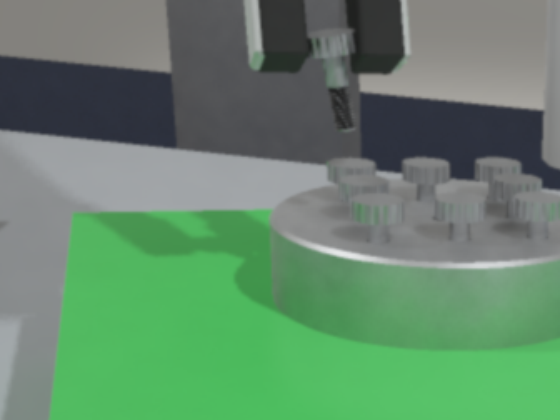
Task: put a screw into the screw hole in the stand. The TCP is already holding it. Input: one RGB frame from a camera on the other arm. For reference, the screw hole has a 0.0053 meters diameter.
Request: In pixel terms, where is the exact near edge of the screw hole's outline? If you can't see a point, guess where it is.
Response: (442, 220)

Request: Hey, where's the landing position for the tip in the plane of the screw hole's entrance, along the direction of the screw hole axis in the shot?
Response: (348, 221)

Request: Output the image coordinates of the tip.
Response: (346, 129)

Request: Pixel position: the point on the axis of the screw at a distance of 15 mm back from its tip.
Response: (333, 63)

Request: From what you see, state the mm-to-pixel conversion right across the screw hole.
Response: 4.1

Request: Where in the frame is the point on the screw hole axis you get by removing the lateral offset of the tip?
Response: (442, 128)

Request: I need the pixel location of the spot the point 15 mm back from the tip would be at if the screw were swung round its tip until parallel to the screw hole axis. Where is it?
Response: (344, 62)

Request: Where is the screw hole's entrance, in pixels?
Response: (441, 218)

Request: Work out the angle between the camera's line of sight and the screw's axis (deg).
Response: 78

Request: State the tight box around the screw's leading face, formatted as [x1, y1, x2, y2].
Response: [335, 126, 356, 131]

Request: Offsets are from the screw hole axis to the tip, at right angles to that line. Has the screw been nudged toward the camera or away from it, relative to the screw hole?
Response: Toward it

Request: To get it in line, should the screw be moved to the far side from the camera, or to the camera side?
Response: To the far side from the camera, 6.0 mm.
